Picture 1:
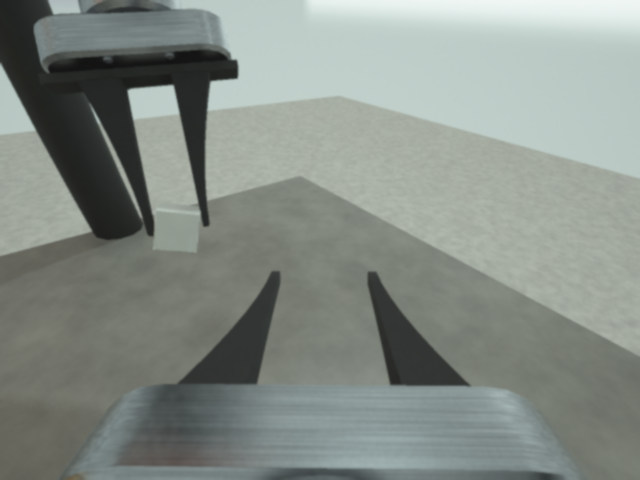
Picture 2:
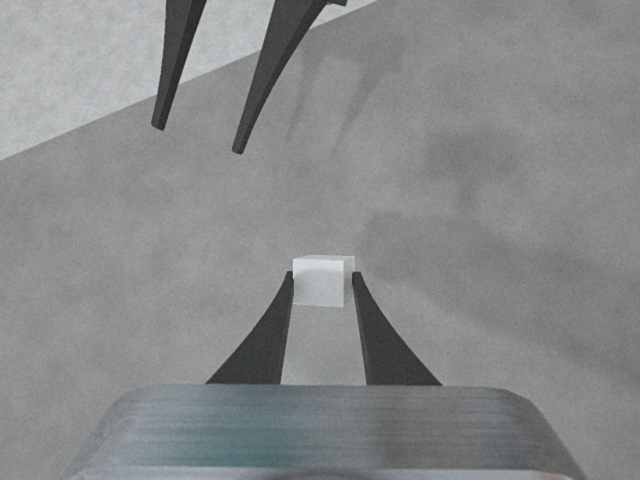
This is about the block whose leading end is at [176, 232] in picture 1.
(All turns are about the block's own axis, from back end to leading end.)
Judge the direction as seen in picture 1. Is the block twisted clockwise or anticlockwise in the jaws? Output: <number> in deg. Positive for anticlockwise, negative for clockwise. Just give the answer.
-17
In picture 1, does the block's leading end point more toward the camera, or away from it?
toward
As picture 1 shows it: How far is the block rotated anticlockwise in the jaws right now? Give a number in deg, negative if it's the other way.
-17
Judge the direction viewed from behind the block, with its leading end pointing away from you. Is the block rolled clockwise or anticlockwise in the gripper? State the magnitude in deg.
anticlockwise, 17°
